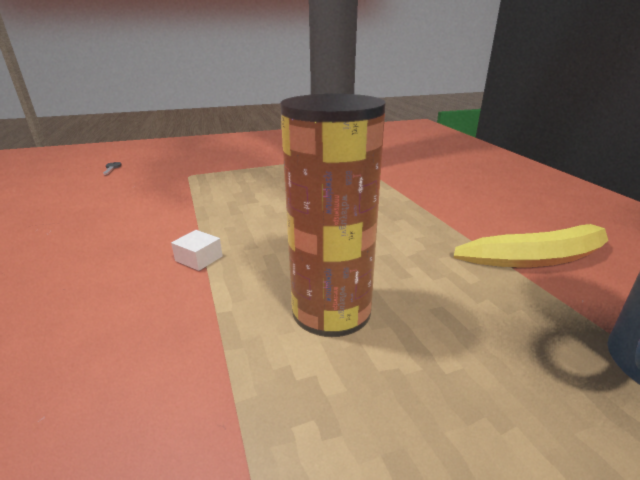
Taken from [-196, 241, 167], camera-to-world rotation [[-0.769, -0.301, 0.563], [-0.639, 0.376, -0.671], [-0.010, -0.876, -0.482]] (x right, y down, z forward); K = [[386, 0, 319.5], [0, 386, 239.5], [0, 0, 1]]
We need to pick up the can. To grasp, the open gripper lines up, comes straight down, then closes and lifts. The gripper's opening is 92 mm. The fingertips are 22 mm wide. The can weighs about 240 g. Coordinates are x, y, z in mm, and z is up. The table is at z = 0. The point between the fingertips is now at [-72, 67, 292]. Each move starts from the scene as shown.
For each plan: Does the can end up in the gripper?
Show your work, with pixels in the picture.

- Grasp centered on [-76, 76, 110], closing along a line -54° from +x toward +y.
Open fingertips: [346, 179] and [346, 129]
Their height above the table: 110 mm
Way in: clear.
The fingers overlap it by 24 mm from their tips.
Width at the pads: 52 mm
Once gripped, the pads press on it head-on.
Weight: about 240 g
Center of mass: [332, 220], 8 mm horizontally from the middle of where it's gripped
The pads can hold that.
Answer: Yes

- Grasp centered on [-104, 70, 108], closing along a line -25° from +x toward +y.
Open fingertips: [353, 138] and [464, 189]
Their height above the table: 108 mm
Way in: a finger hits the can at [348, 94].
Answer: No
